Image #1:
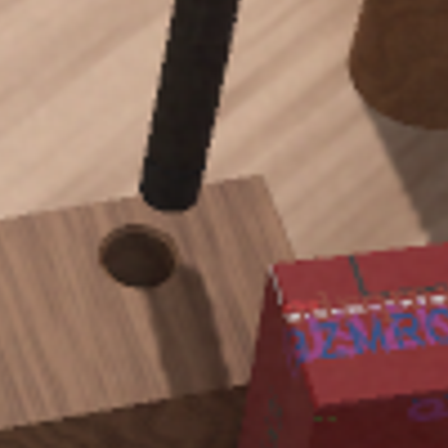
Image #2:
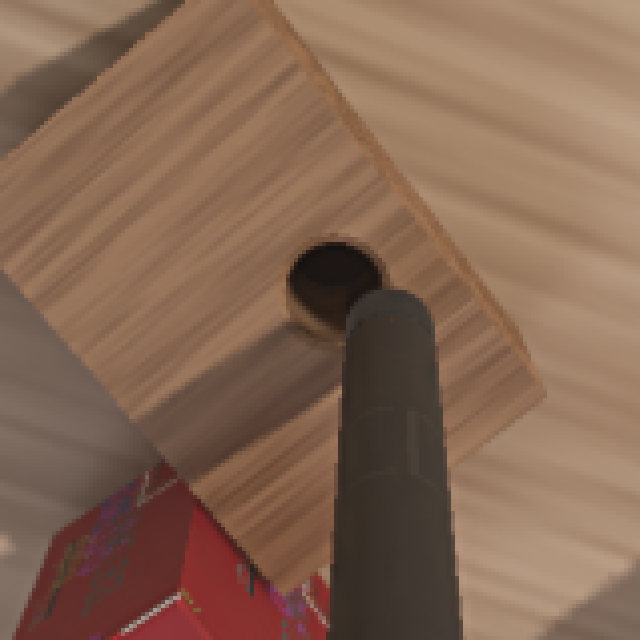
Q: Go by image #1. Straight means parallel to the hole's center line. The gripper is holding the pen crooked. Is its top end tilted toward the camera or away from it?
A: toward
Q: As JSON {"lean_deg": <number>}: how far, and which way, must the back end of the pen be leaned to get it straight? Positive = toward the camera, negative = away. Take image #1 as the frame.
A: {"lean_deg": -2}
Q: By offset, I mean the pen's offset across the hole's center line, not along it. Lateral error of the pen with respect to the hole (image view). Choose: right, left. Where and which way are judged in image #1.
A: Right
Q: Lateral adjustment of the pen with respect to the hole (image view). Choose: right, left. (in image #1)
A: Left
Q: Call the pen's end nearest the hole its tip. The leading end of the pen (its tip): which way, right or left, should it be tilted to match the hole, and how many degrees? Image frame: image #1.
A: Right, 2°
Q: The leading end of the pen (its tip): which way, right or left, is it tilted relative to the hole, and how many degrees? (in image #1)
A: Left, 2°
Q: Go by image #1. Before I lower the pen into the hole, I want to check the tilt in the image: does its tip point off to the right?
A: No
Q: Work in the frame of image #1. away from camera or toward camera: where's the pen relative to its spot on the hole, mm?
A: away from camera, 5.2 mm
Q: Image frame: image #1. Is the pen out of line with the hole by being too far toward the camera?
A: No
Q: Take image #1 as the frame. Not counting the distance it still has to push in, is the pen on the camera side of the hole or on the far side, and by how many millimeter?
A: On the far side, 5.2 mm.
